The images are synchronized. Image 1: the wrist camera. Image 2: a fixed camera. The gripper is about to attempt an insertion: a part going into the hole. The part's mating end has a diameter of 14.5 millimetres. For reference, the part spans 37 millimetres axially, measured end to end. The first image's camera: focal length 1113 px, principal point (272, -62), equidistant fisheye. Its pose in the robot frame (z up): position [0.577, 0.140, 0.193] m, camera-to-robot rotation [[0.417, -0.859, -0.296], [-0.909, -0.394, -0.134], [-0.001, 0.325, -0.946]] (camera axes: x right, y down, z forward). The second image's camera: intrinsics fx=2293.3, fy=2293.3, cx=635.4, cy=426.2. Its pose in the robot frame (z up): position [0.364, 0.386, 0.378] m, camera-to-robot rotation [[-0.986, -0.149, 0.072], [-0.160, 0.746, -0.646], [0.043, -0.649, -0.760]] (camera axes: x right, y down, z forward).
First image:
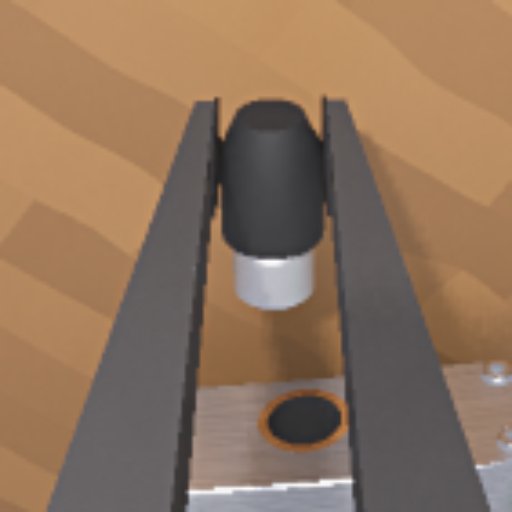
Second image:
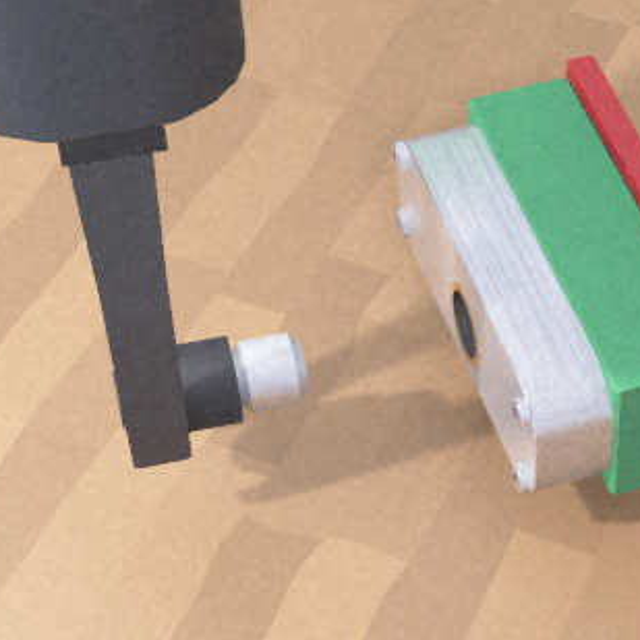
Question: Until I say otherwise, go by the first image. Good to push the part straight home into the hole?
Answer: Not yet. Tilt the part's tail end 5° left, pivoting on its tip. Move the part 2.4 mm right and 2.2 mm to the far side. Then push it straight in.
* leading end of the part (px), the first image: (274, 293)
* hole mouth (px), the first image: (304, 419)
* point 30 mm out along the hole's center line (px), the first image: (289, 305)
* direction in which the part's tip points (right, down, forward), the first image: [0.02, 0.95, 0.33]
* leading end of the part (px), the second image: (303, 366)
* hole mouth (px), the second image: (464, 324)
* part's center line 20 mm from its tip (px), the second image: (204, 384)
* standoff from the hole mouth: 34.9 mm
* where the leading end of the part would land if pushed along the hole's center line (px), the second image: (467, 324)
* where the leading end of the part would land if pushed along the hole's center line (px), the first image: (293, 428)
